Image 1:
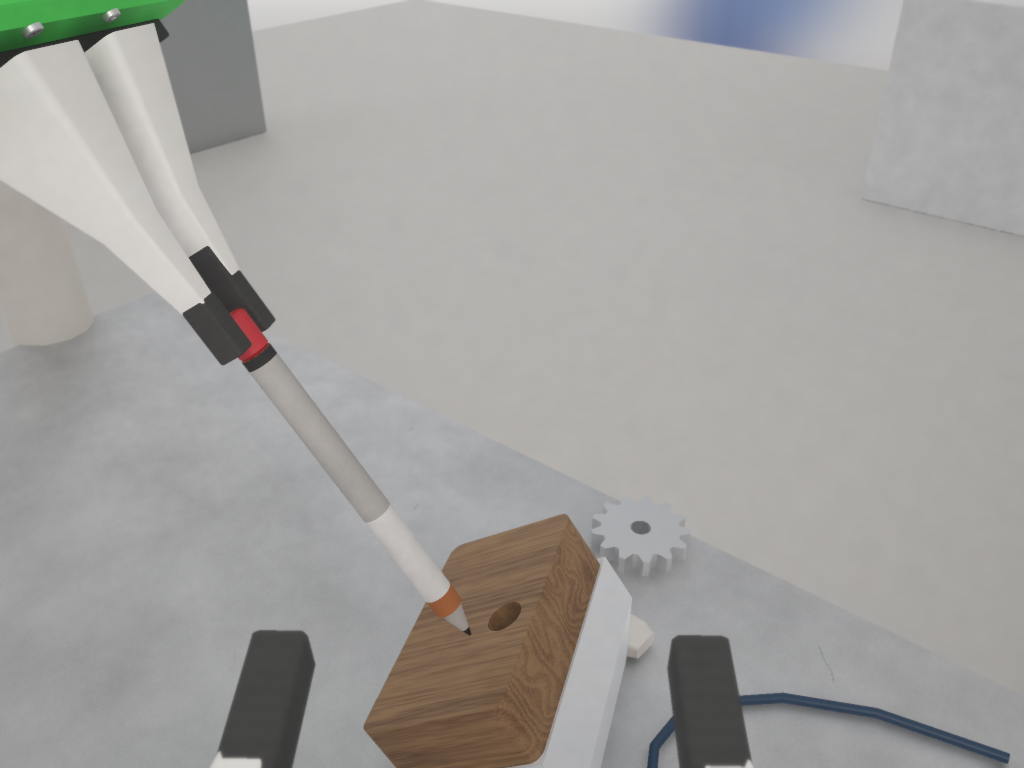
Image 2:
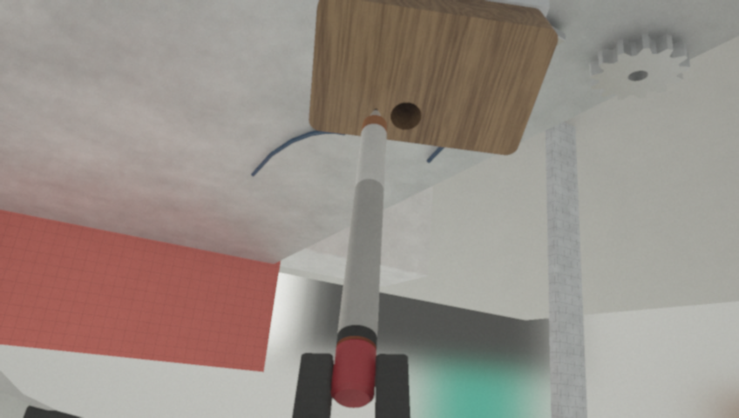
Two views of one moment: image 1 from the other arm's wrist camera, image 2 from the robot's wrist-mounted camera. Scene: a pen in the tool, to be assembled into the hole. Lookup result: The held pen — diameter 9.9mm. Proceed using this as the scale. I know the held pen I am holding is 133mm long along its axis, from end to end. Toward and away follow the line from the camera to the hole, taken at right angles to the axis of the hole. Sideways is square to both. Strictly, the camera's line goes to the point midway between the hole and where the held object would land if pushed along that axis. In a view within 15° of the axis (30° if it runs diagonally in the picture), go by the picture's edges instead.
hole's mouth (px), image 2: (405, 116)
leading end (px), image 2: (376, 109)
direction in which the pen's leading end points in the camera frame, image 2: [0.05, -0.64, 0.77]
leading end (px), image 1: (470, 634)

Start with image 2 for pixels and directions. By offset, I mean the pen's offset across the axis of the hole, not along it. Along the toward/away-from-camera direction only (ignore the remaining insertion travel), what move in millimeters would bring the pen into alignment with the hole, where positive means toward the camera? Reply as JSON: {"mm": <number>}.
{"mm": -7.5}

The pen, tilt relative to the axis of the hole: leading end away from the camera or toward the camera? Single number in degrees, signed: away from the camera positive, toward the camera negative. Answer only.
-1
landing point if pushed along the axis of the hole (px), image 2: (376, 101)
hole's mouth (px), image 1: (504, 616)
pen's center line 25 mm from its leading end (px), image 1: (430, 582)
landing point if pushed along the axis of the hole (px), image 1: (480, 648)

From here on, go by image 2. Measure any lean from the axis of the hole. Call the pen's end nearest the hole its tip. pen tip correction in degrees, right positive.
-2

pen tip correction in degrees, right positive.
-2
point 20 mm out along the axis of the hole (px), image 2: (407, 139)
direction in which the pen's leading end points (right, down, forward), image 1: [0.51, 0.79, 0.35]
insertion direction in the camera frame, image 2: [0.03, -0.63, 0.78]
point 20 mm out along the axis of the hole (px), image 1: (474, 575)
